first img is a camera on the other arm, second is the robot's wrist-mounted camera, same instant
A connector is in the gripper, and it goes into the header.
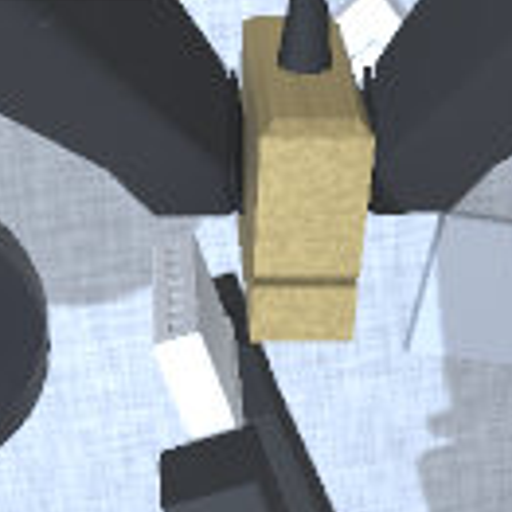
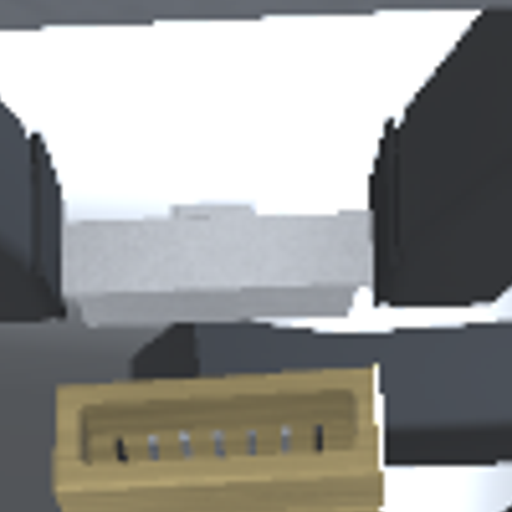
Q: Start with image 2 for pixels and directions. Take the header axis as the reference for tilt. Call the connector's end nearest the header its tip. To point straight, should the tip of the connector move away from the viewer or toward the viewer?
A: toward
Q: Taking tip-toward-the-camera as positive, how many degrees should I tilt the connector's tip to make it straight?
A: 20.0 degrees
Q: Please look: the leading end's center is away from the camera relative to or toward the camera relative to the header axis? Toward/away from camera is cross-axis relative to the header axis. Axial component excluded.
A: Away
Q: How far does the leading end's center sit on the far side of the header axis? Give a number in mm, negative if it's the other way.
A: +12.7
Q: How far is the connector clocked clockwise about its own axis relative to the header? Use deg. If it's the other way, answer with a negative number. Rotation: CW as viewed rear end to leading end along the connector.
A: +0.5
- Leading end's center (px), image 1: (174, 285)
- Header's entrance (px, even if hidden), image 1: (289, 272)
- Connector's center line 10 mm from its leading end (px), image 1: (203, 358)
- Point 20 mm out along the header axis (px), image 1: (278, 415)
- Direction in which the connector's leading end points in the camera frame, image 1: [-0.29, -0.76, -0.59]
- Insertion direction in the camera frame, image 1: [0.05, -0.77, -0.63]
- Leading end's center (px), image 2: (217, 292)
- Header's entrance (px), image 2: (216, 426)
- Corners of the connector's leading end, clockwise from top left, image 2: (84, 267), (349, 257), (351, 317), (86, 327)
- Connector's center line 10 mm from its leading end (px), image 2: (216, 266)
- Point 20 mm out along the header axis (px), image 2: (198, 305)
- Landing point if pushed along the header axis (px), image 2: (218, 301)
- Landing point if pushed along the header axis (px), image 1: (174, 273)
